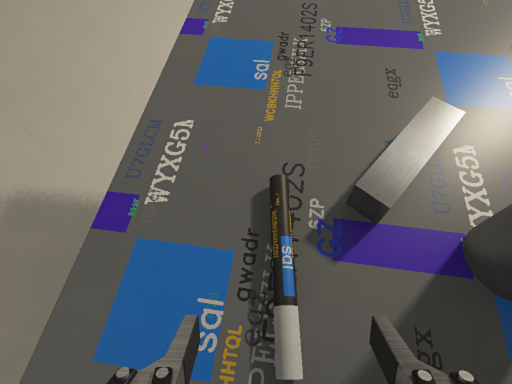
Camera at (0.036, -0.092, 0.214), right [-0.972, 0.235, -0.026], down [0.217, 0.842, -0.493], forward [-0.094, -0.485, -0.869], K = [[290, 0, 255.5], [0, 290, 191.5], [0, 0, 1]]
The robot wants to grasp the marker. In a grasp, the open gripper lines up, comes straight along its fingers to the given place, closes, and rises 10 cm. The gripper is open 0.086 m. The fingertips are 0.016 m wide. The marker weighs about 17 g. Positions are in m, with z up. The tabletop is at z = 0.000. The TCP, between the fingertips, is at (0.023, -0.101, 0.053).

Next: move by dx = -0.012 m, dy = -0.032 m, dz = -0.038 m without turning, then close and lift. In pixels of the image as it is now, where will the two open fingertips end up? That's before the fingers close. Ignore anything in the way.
(221, 278) and (349, 278)

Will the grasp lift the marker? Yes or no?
Yes
